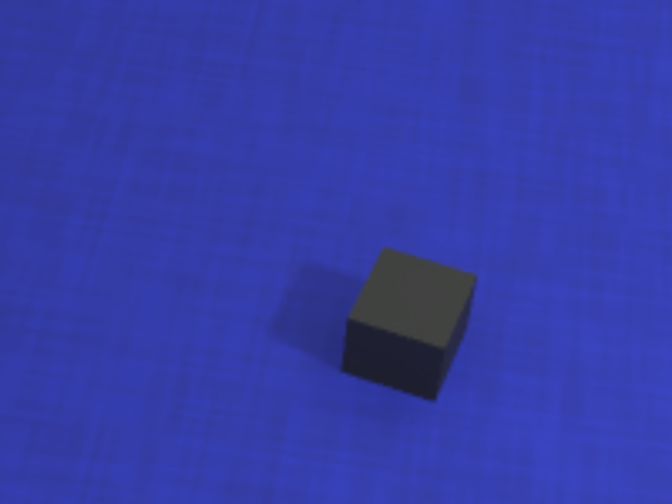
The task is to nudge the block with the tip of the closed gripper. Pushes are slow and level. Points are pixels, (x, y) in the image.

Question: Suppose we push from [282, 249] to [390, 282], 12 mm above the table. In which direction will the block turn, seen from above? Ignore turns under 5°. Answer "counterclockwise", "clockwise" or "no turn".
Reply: clockwise
